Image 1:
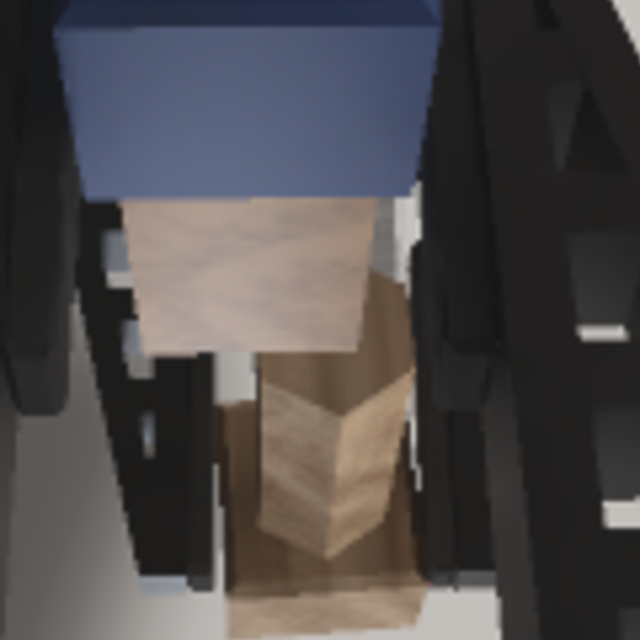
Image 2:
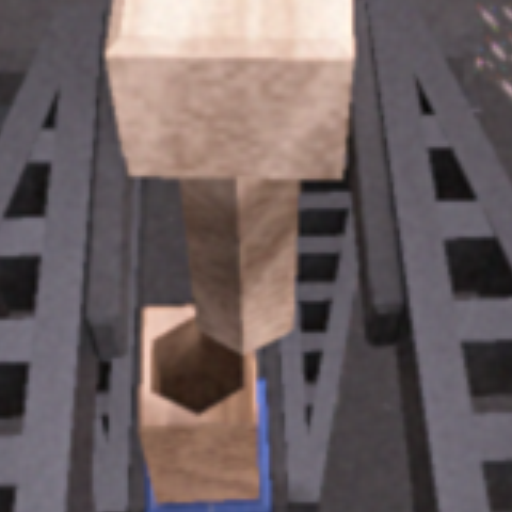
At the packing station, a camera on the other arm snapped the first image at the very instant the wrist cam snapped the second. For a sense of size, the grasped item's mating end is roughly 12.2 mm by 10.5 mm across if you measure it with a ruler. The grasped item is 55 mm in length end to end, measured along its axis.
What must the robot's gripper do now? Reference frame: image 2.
Twist the grasped item 4° counterclockwise, as seen from its rear end. Shift the grasped item 5.9 mm left and 1.9 mm to the near side. Then slide it straight in.
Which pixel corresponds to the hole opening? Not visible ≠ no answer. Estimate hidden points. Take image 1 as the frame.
[249, 242]
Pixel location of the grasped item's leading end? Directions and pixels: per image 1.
[334, 331]
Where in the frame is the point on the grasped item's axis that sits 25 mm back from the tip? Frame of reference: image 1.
[323, 443]
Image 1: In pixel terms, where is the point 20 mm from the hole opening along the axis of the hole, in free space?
[250, 350]
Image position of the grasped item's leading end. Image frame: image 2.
[245, 303]
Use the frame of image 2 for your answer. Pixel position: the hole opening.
[197, 363]
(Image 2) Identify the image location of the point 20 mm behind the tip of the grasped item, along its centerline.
[242, 208]
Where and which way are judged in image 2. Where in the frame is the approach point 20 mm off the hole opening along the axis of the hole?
[188, 281]
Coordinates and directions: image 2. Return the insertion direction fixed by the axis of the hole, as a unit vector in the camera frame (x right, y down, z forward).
[-0.02, 0.62, 0.78]
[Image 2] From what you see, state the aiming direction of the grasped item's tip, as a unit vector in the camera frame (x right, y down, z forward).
[-0.02, 0.63, 0.78]
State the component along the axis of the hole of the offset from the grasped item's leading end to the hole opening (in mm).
10.2
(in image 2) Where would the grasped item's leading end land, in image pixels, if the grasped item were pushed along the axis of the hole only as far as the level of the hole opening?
[246, 343]
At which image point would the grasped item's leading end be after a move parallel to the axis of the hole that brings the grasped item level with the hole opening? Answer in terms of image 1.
[339, 274]
